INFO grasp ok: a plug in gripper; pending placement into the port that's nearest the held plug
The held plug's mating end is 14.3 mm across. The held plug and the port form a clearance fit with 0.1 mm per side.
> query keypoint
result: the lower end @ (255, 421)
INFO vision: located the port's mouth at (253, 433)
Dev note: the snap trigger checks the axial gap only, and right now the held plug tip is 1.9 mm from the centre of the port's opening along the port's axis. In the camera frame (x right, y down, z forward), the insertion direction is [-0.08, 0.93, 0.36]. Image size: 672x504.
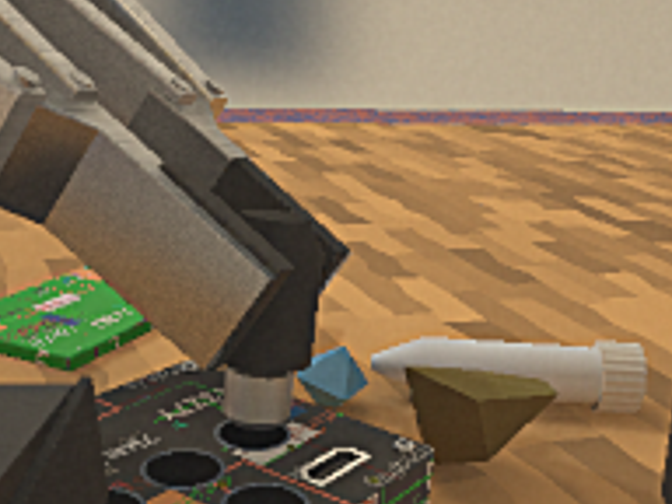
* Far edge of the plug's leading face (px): (255, 413)
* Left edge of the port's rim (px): (218, 432)
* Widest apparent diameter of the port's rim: 69 px
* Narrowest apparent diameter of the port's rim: 31 px
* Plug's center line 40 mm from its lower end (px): (274, 234)
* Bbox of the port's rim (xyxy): [218, 418, 287, 449]
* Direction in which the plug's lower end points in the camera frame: [-0.13, 0.96, 0.26]
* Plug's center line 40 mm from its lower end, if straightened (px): (262, 238)
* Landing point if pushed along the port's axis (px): (255, 429)
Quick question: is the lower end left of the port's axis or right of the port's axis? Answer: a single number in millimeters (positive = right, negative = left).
0.4
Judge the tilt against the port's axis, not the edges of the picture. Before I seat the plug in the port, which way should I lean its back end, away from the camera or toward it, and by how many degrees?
Toward the camera, by 5 degrees.
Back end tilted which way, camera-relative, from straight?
Away from the camera.
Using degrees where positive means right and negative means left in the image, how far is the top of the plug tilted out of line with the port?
3°
